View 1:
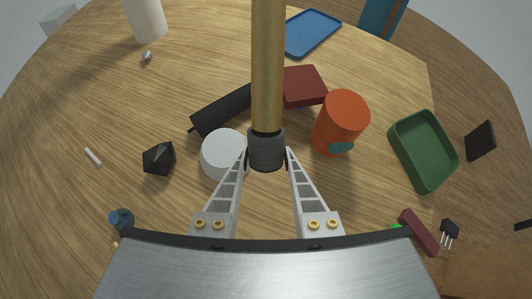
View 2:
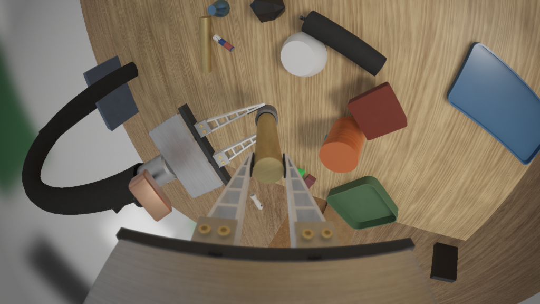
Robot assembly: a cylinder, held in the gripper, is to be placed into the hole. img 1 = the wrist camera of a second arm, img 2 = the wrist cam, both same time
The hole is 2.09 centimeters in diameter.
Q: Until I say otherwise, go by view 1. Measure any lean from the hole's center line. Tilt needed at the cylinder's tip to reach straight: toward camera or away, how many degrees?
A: Away, 2°

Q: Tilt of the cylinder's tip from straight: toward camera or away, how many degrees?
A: Toward, 2°
